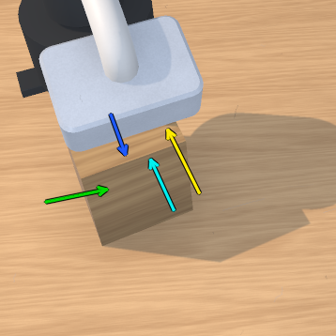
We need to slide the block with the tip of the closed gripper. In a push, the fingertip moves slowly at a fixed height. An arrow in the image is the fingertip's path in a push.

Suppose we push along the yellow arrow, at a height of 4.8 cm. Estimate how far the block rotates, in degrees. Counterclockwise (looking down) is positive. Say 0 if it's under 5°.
39
